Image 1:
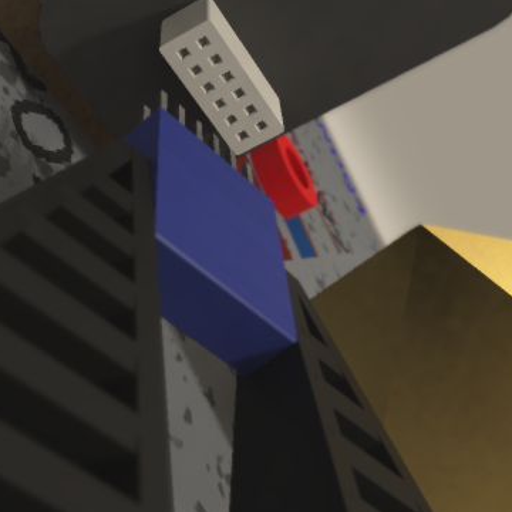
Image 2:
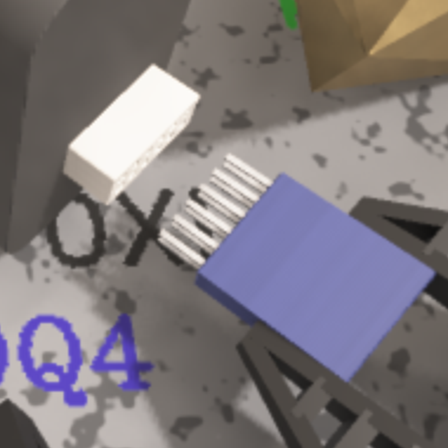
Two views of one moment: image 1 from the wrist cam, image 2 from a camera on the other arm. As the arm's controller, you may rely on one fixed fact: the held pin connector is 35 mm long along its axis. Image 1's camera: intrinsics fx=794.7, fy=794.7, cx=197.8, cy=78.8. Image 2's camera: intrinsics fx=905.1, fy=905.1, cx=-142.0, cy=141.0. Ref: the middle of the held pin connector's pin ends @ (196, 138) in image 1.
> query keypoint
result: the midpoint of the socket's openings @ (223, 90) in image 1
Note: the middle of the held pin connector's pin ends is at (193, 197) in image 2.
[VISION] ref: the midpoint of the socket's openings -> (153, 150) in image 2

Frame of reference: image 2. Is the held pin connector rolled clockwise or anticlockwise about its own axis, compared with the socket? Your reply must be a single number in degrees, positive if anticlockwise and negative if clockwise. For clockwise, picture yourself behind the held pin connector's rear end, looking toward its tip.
13
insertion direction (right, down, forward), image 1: [0.00, -0.48, 0.87]
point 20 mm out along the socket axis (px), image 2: (256, 223)
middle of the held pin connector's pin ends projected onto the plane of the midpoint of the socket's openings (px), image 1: (196, 105)
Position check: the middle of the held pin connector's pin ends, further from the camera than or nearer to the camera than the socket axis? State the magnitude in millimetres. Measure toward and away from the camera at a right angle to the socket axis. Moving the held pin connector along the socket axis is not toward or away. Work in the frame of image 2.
further, 4.2 mm
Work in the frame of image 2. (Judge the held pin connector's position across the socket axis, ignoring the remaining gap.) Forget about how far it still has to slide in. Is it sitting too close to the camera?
No
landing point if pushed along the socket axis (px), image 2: (147, 165)
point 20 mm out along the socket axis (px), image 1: (227, 165)
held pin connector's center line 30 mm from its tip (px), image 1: (201, 280)
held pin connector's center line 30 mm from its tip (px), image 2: (357, 312)
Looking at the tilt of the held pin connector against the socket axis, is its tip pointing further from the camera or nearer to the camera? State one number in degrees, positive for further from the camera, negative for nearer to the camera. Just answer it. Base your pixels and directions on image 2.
1
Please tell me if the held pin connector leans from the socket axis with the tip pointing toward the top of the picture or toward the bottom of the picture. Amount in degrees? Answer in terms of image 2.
down, 1 degree
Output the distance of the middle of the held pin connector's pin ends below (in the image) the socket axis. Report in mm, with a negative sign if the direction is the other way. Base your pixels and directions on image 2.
2.5
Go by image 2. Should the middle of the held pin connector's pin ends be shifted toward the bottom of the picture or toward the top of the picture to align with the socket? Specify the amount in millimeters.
up, 2.5 mm
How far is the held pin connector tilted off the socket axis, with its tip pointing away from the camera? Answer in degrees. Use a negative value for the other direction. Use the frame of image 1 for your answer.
1
